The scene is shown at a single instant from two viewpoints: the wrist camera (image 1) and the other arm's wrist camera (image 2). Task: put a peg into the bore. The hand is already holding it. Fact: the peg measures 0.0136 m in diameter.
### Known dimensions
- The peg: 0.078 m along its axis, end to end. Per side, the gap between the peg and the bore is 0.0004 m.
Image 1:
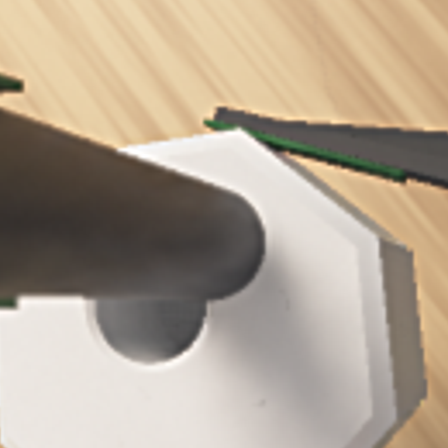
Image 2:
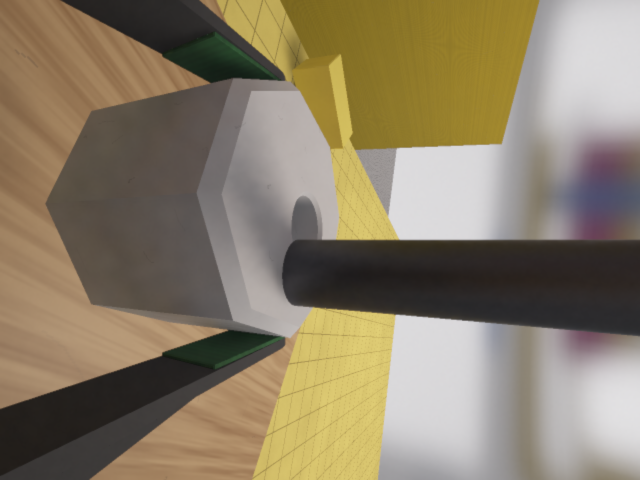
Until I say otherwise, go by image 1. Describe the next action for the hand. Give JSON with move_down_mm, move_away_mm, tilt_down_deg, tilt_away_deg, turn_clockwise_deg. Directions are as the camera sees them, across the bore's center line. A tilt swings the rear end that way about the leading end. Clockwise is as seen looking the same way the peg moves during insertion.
{"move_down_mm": 7.9, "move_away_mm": 7.2, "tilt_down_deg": 0, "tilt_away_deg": 0, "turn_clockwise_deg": 0}
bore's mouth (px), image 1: [147, 305]
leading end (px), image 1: [209, 243]
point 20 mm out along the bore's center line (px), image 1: [83, 305]
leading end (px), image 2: [298, 272]
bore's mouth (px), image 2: [308, 228]
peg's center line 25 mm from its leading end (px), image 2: [426, 278]
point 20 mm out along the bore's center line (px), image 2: [401, 227]
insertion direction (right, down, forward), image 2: [-0.92, 0.00, 0.39]
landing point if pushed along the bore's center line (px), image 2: [297, 272]
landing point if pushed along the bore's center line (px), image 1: [209, 243]
